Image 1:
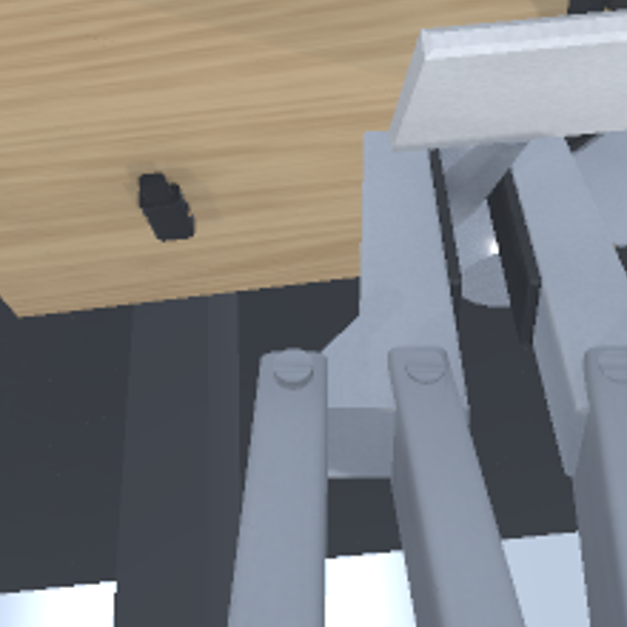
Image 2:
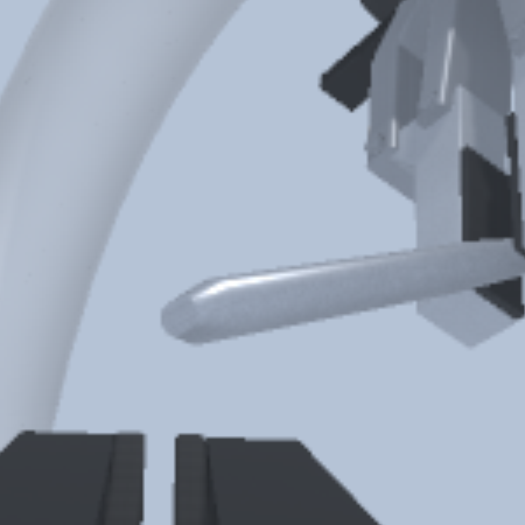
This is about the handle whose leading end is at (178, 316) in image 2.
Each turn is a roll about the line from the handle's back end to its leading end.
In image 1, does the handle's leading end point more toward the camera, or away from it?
Away
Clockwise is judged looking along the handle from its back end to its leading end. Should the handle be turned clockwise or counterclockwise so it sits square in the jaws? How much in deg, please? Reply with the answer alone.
6 deg clockwise
